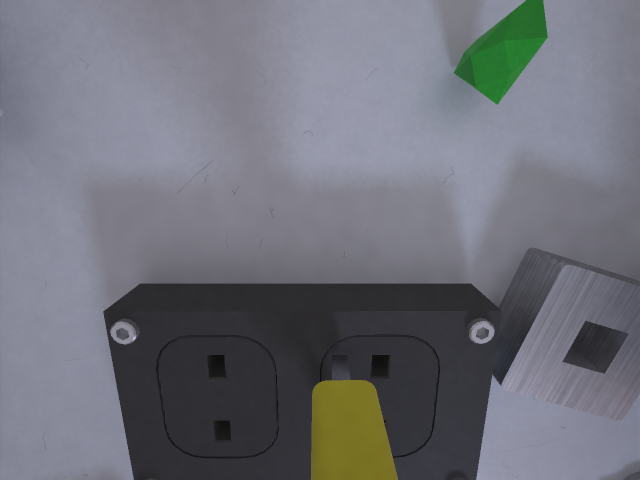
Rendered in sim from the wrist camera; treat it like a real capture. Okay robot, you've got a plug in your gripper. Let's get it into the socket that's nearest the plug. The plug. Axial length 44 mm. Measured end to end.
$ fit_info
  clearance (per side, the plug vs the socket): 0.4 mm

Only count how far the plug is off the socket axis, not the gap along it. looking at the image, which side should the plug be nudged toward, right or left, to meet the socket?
right

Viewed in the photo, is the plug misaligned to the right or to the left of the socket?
Left

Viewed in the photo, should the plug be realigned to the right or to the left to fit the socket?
Right

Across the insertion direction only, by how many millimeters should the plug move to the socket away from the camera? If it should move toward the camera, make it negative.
+4.7 mm
